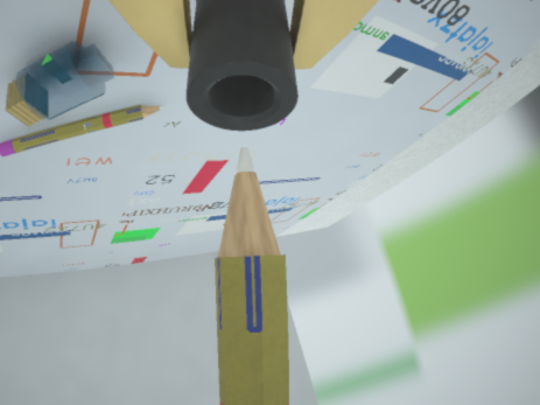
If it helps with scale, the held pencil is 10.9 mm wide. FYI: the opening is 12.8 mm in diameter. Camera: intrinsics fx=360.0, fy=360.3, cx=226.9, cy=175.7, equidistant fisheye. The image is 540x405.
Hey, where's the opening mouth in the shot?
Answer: (242, 101)
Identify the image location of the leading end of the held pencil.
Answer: (244, 148)
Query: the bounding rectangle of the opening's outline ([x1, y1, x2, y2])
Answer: [207, 79, 276, 120]
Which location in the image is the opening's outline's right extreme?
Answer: (276, 101)
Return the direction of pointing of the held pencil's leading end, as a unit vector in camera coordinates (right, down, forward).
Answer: [-0.03, -0.97, 0.24]
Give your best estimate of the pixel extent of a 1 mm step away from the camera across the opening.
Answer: 3.3
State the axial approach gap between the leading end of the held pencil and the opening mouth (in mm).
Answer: 12.8 mm
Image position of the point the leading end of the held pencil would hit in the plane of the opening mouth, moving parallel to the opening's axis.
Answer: (243, 85)
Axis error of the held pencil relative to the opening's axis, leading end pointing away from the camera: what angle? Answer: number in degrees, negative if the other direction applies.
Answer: -12
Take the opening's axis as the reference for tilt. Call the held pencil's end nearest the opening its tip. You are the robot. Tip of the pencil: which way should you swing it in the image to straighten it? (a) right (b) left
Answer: a
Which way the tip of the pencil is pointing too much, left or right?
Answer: It points too much to the left.
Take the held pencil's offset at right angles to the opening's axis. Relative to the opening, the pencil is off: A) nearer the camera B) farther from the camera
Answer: A
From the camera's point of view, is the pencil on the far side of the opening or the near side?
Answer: The near side
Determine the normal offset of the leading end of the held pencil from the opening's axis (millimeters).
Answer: 4.7 mm
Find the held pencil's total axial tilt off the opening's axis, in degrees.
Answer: 12 degrees
